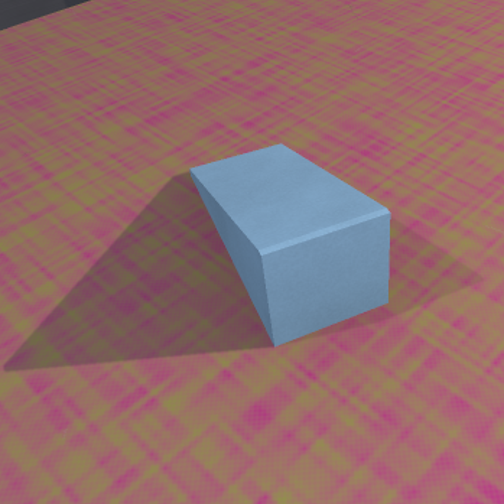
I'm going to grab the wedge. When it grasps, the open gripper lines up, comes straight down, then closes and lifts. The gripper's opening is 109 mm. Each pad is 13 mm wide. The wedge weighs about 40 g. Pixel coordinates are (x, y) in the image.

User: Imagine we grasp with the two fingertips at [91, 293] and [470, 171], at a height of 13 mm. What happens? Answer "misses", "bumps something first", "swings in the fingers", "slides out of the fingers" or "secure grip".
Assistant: secure grip
